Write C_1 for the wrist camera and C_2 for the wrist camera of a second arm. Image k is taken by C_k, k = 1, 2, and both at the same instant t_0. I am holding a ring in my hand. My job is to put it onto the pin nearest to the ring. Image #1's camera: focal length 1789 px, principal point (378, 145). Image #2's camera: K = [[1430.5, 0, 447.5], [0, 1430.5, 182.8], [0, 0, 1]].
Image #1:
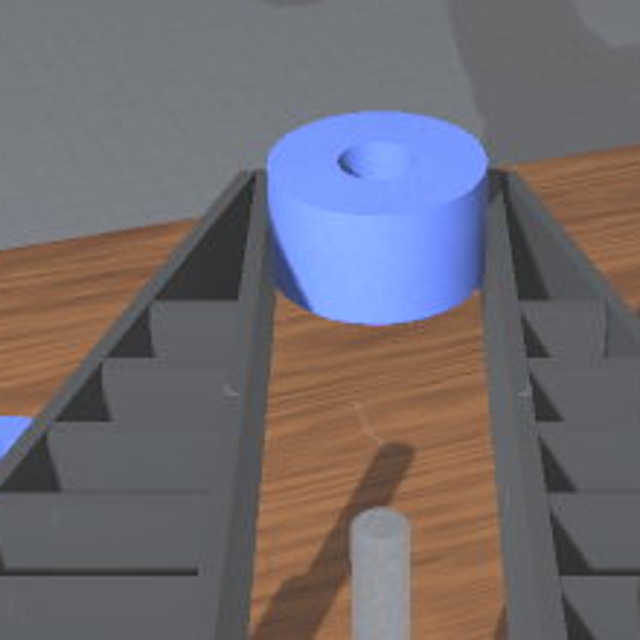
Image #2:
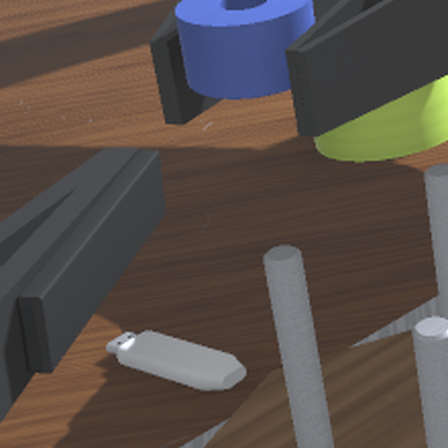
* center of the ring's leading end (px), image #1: (378, 268)
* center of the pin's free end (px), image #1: (380, 523)
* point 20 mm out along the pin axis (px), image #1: (381, 355)
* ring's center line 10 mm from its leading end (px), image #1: (377, 172)
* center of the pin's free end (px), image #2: (281, 252)
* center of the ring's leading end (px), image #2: (254, 73)
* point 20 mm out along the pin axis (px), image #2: (261, 137)
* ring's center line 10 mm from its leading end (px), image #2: (244, 9)
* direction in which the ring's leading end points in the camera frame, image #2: [0.08, 0.89, 0.44]
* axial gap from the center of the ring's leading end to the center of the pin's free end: 30.1 mm
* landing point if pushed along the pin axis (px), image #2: (285, 250)
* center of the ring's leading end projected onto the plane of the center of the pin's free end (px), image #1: (378, 528)
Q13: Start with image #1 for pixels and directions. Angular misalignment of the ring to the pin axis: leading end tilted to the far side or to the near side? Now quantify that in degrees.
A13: 1° to the far side
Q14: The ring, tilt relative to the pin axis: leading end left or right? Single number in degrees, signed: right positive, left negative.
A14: 1
